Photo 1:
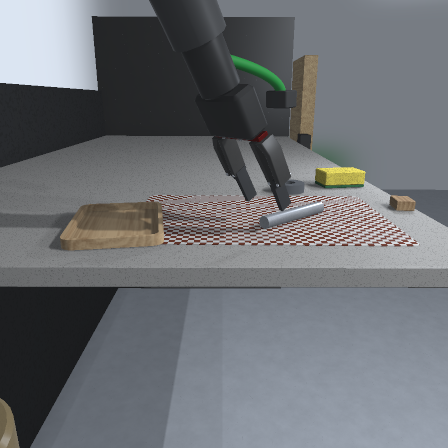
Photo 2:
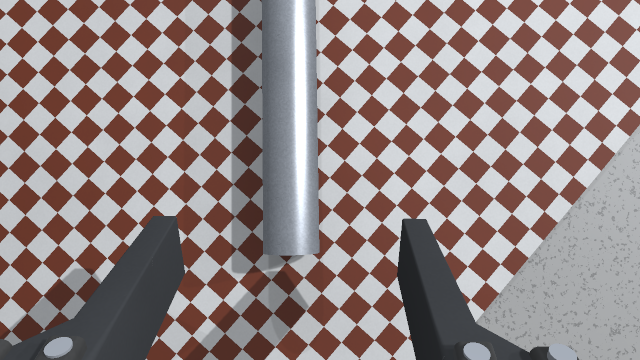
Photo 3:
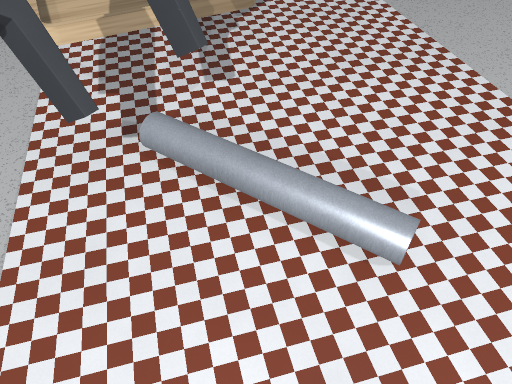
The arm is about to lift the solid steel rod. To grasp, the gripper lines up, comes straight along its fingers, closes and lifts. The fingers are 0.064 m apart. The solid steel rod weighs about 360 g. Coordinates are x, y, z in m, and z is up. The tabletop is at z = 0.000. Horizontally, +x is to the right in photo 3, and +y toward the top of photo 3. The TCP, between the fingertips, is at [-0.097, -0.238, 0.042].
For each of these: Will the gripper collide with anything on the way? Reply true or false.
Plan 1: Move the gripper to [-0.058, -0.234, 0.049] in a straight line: false
